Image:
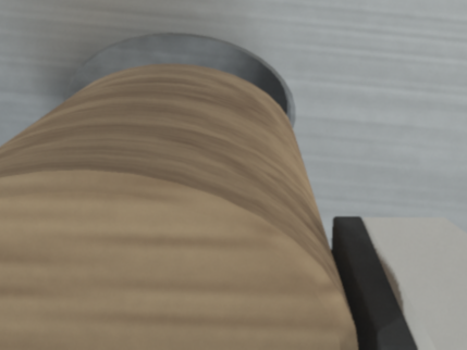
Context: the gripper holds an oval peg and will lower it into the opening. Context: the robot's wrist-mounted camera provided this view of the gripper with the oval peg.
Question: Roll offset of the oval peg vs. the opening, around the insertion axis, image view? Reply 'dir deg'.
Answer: ccw 7
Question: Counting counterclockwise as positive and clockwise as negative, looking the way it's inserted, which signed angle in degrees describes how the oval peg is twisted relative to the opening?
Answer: 7°
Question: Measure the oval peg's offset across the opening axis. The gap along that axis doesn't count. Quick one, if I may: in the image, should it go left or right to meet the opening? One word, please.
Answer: right
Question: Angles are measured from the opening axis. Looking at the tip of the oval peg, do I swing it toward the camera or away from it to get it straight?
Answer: Toward
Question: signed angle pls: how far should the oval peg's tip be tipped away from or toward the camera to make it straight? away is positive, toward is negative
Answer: -14°
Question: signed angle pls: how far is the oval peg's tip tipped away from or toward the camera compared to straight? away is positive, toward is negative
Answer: +14°
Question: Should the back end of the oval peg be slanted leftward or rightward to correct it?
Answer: It should be slanted rightward.
